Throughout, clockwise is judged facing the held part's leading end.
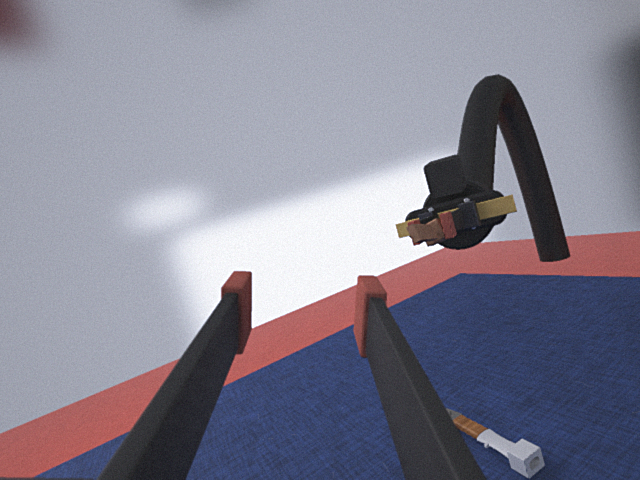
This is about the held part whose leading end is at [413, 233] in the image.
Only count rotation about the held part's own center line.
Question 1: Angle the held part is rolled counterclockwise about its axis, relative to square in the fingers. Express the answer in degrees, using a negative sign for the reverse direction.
+15
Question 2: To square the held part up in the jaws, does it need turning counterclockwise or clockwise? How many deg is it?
clockwise, 15°
